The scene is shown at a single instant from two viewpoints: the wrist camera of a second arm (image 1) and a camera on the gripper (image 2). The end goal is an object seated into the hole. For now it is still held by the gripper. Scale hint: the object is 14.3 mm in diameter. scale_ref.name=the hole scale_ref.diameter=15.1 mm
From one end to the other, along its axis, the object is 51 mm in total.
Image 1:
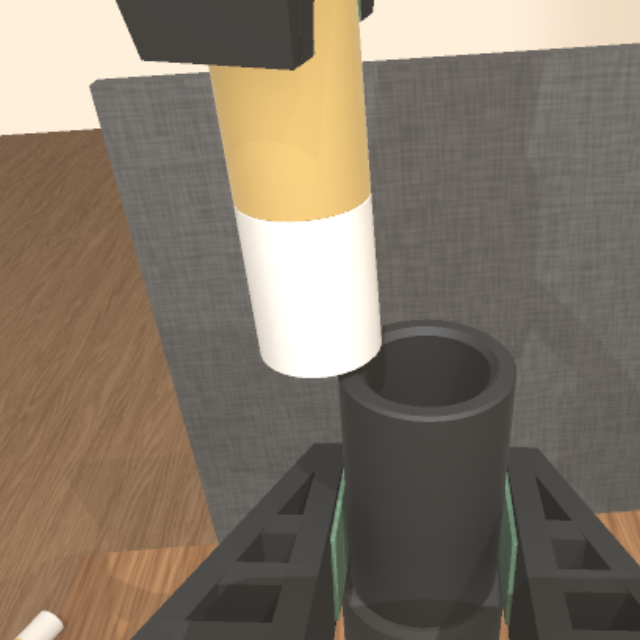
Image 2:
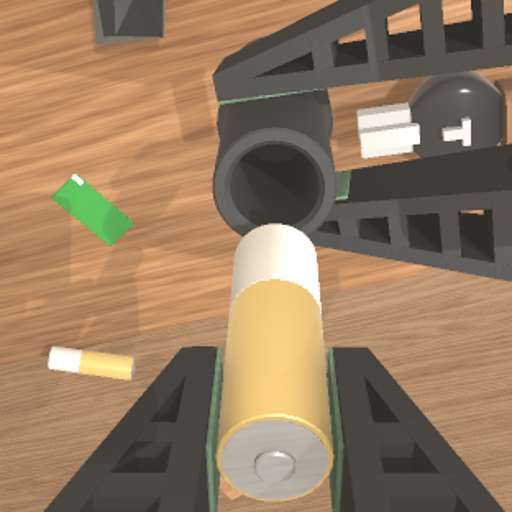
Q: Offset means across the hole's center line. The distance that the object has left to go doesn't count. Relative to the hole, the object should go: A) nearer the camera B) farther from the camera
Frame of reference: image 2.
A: A
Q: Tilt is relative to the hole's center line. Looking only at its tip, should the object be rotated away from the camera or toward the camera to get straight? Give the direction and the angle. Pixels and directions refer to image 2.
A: Away from the camera, 3°
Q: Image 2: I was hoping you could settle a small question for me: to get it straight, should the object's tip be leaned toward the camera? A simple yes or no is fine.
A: No
